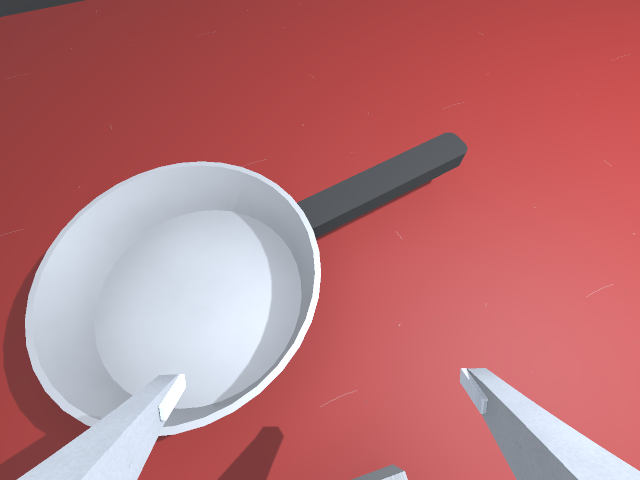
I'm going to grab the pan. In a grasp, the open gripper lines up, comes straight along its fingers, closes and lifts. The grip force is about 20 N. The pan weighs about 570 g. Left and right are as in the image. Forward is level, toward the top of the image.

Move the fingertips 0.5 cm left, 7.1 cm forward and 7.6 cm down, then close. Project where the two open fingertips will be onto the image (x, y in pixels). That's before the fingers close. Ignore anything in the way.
(241, 270) and (386, 267)

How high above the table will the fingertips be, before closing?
2.8 cm

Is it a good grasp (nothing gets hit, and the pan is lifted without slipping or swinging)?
No

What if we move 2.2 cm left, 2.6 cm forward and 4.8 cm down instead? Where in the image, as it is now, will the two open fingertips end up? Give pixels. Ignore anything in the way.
(185, 334) and (370, 330)

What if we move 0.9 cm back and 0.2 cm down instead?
(183, 412) and (462, 406)

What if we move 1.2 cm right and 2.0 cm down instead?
(235, 386) and (472, 381)

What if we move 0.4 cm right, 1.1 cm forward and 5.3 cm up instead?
(123, 291) and (559, 282)
